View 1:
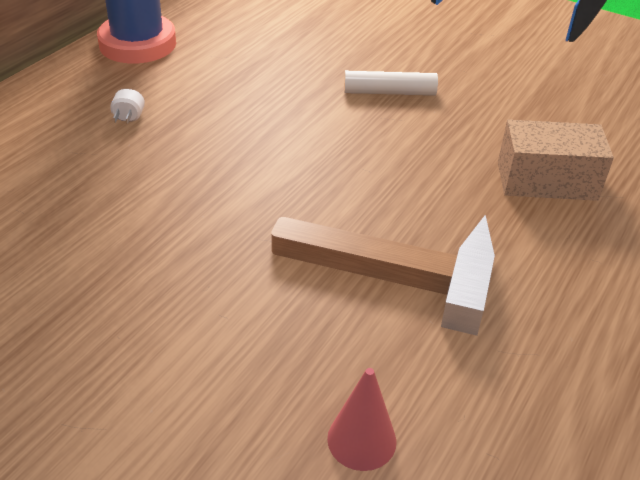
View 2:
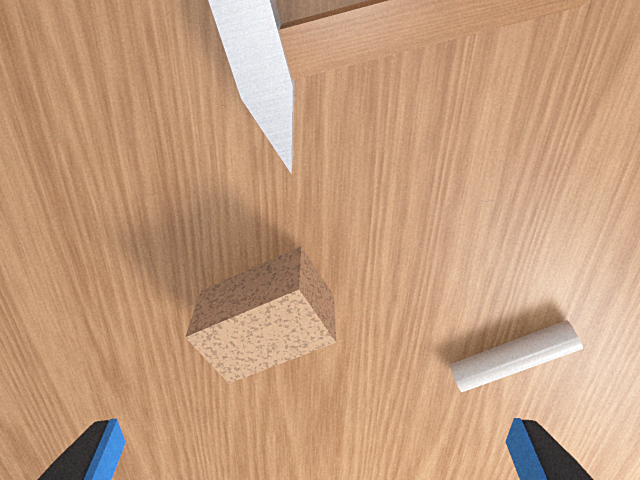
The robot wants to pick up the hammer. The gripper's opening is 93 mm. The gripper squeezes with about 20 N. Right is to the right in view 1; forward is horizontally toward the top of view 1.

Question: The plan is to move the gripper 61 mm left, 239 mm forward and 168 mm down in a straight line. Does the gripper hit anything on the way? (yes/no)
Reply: no
